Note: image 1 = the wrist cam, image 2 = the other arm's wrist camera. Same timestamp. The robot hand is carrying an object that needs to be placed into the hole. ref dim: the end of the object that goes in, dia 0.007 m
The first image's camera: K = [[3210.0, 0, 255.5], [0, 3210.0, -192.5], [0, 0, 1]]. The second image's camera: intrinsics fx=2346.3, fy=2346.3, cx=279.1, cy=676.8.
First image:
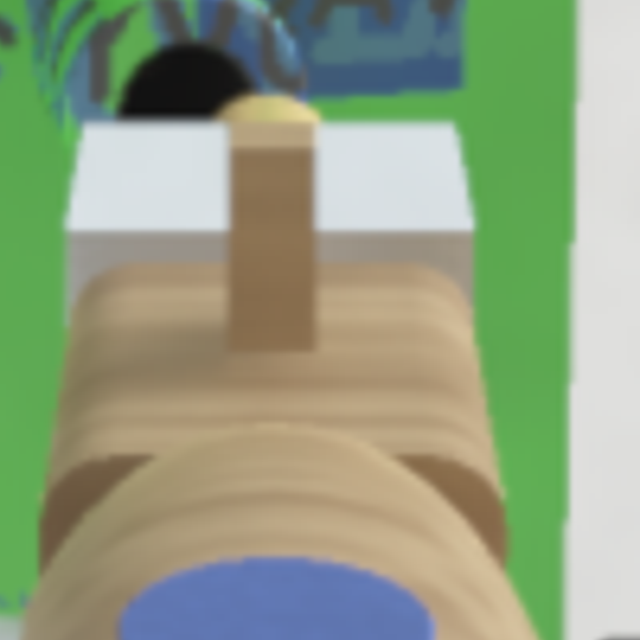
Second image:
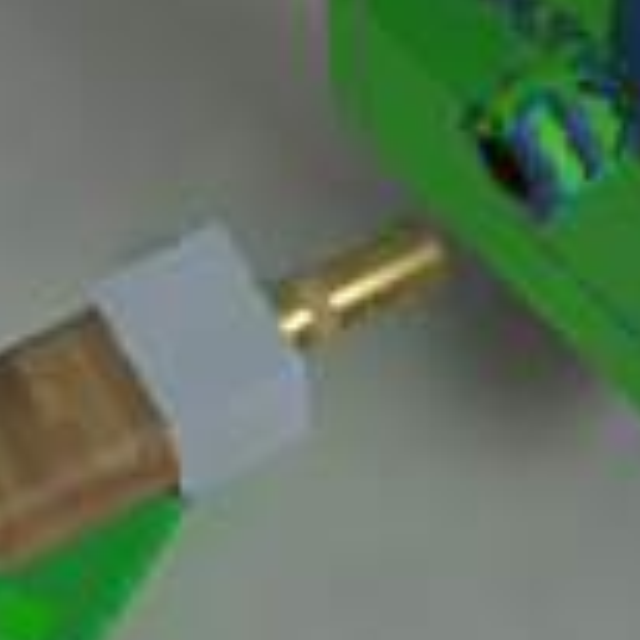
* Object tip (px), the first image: [267, 158]
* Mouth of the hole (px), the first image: [188, 110]
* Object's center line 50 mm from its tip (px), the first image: [272, 603]
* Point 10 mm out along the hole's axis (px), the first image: [225, 168]
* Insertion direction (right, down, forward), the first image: [-0.21, -0.21, 0.96]
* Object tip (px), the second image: [429, 245]
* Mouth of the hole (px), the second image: [504, 167]
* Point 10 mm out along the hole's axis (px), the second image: [426, 228]
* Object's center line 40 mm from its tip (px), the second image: [56, 434]
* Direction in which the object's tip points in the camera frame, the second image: [0.88, -0.46, 0.12]
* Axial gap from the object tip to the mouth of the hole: 1.14 cm
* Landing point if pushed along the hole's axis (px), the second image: [518, 175]
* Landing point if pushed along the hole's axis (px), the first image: [223, 92]

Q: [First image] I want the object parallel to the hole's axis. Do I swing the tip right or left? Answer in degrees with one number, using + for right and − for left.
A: -12

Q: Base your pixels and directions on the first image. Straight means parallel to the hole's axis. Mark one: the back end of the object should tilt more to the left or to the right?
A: right

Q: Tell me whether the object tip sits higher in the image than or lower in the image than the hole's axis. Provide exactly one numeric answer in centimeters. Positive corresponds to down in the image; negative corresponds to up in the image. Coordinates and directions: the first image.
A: -0.09

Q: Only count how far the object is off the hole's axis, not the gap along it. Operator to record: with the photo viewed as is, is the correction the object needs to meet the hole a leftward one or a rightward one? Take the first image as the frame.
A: Leftward

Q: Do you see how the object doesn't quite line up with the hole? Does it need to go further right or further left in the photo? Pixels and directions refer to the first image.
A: It needs to go further left.

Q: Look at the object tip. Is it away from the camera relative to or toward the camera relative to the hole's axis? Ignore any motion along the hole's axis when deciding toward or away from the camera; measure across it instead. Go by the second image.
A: Toward

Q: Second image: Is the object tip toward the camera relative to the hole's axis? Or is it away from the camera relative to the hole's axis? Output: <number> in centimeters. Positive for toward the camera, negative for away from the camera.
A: 0.16
